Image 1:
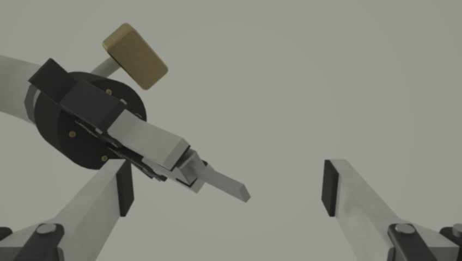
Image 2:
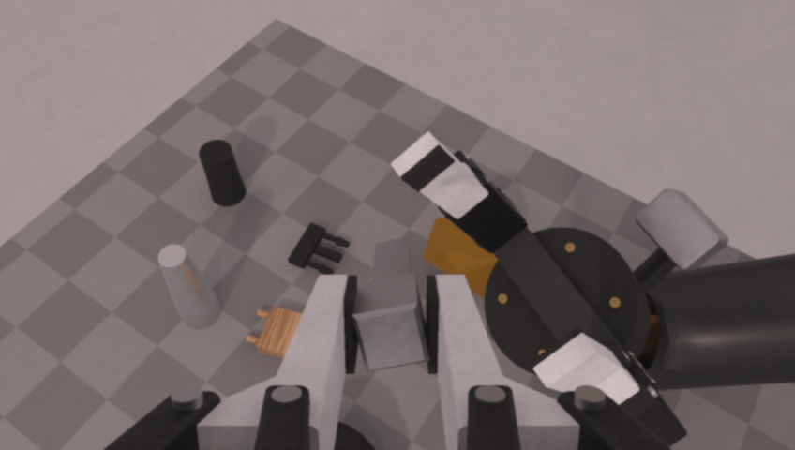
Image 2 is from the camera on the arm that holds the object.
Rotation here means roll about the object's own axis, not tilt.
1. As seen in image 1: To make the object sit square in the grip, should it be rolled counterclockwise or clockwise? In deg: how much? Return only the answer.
12° counterclockwise
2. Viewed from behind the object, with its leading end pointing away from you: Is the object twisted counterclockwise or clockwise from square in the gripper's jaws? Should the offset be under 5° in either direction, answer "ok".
Counterclockwise
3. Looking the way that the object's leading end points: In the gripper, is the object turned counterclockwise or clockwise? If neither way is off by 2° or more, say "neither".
Counterclockwise
